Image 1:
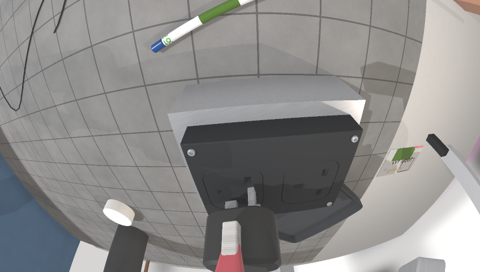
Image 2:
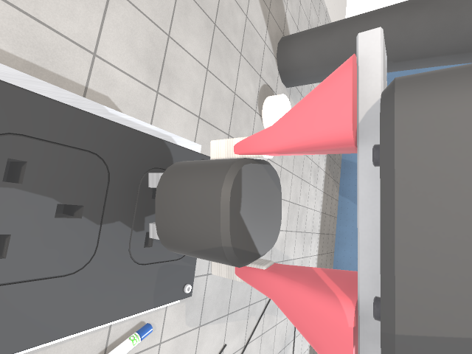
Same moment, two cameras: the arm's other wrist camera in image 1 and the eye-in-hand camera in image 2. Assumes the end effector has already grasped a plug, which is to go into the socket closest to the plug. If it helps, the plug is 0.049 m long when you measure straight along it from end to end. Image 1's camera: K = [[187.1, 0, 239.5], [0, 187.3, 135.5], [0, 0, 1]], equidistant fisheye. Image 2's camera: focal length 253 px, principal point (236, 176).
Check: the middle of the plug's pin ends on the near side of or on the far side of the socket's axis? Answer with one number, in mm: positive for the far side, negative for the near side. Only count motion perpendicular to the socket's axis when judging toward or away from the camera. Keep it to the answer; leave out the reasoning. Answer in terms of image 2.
-4.6
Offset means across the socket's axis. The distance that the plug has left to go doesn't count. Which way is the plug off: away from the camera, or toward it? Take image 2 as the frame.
toward
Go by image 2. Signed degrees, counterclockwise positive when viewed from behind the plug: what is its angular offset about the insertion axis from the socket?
+10
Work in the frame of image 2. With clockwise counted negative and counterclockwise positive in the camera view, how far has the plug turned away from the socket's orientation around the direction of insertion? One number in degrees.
+10°
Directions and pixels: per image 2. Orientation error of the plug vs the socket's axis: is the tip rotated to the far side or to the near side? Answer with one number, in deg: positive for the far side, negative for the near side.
0
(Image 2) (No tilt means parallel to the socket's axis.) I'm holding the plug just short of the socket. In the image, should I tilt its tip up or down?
Up
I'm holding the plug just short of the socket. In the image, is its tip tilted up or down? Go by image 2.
Down
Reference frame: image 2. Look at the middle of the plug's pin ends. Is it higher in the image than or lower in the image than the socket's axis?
higher
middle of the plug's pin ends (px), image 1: (241, 200)
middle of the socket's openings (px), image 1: (234, 191)
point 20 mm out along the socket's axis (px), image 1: (234, 216)
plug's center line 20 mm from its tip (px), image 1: (242, 226)
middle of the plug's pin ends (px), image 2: (168, 202)
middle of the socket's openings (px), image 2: (168, 216)
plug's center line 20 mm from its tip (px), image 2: (200, 205)
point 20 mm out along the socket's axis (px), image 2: (199, 221)
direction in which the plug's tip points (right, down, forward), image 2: [-0.84, 0.00, 0.55]
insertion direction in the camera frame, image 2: [-0.83, -0.03, 0.56]
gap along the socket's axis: 3.1 mm
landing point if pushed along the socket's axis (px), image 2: (164, 202)
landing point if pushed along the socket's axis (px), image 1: (241, 196)
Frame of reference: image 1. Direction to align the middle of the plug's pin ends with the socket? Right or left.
left
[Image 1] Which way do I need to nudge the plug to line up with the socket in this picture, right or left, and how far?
Left, 4.9 mm
